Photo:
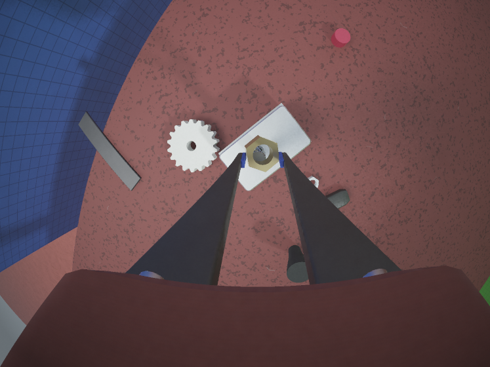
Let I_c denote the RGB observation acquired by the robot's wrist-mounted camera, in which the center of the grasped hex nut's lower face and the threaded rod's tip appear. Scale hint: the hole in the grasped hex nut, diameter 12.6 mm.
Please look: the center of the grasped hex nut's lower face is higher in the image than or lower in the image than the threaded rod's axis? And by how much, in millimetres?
5.7 mm higher
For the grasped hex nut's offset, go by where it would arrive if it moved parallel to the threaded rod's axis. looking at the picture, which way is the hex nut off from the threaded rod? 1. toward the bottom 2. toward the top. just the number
2
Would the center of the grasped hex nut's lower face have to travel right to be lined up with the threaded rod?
No
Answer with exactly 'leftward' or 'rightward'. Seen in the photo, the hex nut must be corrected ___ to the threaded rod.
leftward
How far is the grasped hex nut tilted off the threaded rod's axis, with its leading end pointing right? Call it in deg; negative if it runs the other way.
-11
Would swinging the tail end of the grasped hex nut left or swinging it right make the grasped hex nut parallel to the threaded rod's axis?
Left
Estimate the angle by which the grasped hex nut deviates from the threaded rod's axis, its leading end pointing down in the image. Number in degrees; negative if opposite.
-5
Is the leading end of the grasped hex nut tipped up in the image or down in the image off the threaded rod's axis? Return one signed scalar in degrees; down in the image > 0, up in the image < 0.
-5
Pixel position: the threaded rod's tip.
(257, 160)
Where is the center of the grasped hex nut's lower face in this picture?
(260, 151)
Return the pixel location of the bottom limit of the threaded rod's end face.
(257, 168)
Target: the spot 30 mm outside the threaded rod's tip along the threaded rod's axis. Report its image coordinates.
(256, 167)
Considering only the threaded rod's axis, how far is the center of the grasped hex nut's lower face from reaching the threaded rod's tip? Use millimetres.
Hard to tell from nearly end-on: probably 0 to 11 mm. A side view would settle it.
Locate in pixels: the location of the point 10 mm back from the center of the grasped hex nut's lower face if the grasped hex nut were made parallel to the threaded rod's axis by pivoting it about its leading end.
(260, 153)
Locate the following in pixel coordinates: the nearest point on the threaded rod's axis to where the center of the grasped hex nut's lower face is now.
(257, 160)
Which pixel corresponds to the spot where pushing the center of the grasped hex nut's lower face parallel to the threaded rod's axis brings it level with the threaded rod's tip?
(260, 151)
